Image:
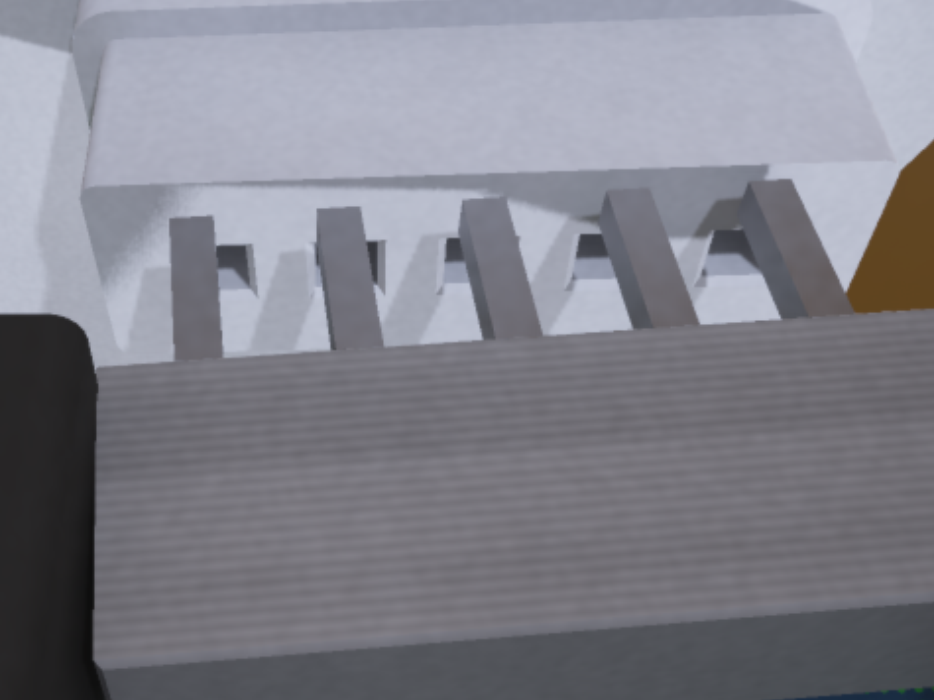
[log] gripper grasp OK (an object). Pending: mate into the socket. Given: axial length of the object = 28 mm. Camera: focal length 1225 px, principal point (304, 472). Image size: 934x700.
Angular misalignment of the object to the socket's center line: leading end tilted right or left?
left
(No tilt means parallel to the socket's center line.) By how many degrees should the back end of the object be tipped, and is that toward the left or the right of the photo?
5°, toward the left.
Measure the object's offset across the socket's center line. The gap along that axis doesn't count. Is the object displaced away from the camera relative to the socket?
No
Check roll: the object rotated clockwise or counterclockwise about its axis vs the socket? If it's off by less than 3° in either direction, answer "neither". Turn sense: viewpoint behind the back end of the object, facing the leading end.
neither
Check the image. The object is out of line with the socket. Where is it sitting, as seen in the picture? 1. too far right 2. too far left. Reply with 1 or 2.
1
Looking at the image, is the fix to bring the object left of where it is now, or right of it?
The fix is to bring it left.
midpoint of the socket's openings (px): (476, 266)
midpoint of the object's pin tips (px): (481, 214)
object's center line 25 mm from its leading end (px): (580, 609)
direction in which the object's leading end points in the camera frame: [-0.09, -0.81, 0.58]
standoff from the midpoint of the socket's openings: 3 mm
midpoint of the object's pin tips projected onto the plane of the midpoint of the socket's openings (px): (477, 180)
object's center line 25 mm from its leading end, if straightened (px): (527, 611)
